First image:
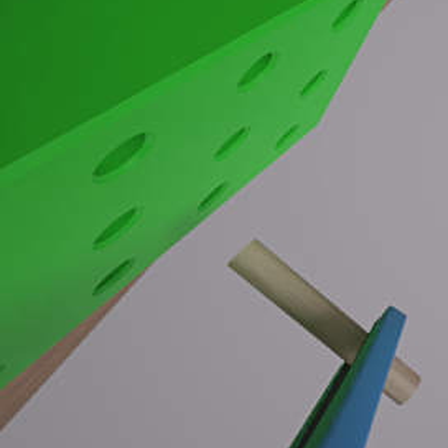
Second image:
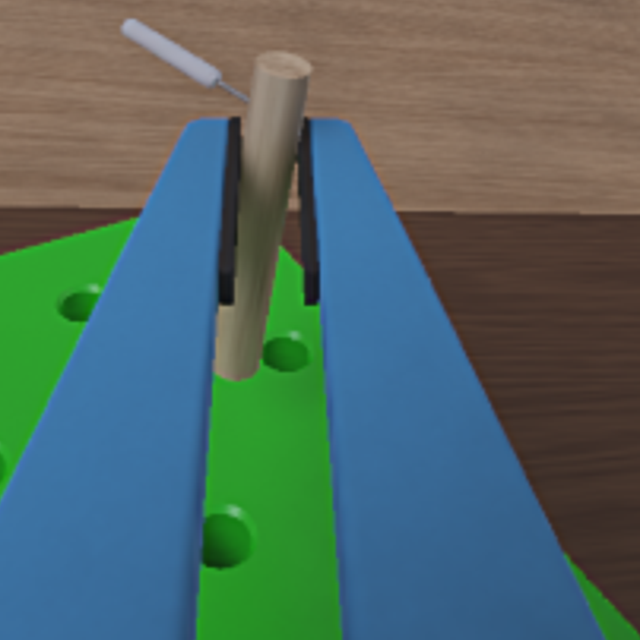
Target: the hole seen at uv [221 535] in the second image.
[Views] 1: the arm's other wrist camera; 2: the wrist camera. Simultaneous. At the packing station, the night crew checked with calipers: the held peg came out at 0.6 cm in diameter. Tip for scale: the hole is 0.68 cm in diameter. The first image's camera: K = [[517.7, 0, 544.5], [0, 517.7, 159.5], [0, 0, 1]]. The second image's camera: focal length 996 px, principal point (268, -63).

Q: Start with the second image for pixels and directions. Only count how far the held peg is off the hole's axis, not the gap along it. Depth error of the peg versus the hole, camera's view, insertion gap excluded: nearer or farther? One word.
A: farther

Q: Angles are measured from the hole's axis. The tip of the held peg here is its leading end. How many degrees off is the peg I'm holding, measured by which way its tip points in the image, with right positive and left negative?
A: -5°

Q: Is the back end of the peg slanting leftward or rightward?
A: It slants rightward.

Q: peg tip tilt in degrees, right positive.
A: -5
